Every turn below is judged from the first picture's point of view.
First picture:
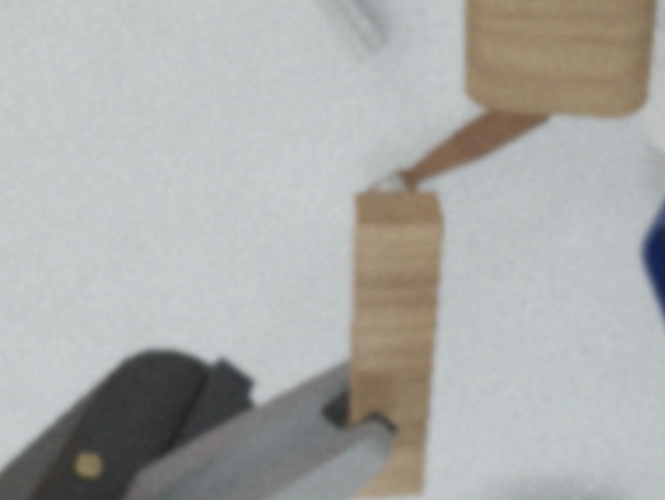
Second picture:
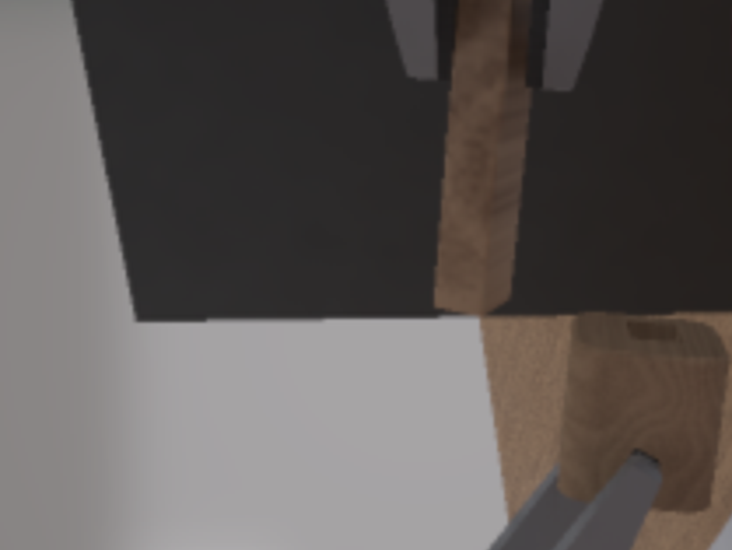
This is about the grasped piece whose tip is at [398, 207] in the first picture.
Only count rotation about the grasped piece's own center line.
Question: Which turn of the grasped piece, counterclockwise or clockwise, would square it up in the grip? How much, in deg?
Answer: clockwise, 19°
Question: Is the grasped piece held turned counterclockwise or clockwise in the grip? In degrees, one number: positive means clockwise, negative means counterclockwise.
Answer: -19
